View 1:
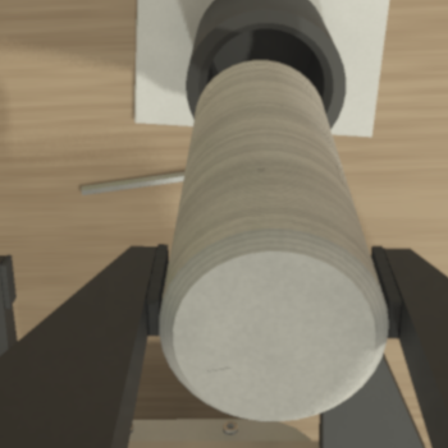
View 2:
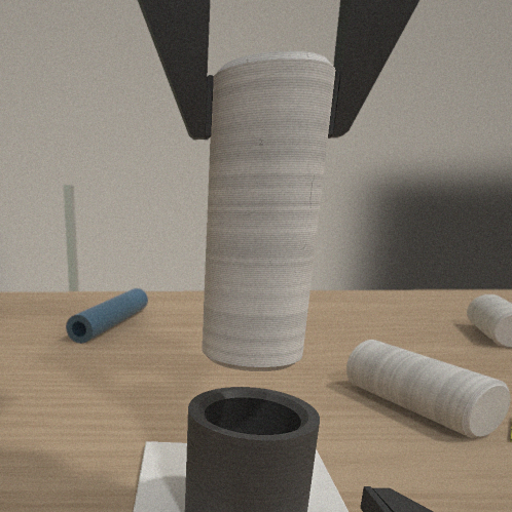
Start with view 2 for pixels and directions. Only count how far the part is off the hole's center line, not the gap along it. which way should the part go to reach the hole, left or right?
right
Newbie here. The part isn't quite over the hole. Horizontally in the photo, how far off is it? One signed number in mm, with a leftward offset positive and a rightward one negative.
+1.7 mm
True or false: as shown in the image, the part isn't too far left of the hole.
False
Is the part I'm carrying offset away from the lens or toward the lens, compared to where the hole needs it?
It's offset toward the lens.
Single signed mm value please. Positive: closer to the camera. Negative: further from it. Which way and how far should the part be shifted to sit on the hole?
-1.8
